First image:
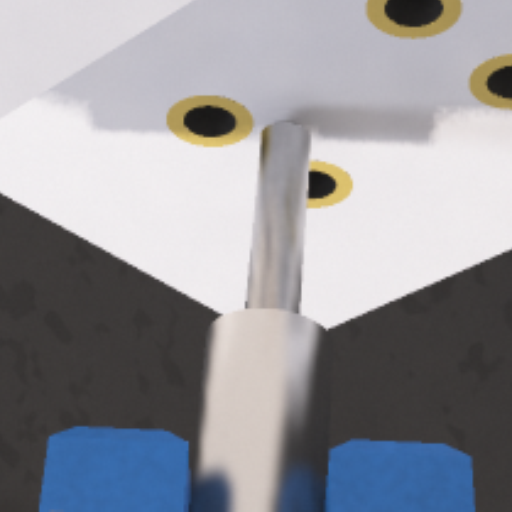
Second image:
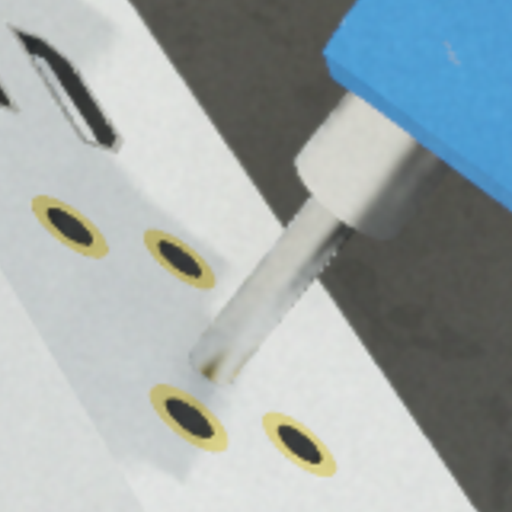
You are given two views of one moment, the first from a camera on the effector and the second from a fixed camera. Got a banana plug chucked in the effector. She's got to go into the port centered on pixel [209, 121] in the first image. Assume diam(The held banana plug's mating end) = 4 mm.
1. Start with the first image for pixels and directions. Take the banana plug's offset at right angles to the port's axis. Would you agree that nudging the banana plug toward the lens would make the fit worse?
Yes
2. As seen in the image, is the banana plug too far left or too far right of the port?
Too far right
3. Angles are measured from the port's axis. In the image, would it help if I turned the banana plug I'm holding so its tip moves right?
No
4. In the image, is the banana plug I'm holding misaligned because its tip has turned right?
Yes
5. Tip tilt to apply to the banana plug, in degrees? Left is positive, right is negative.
+3°
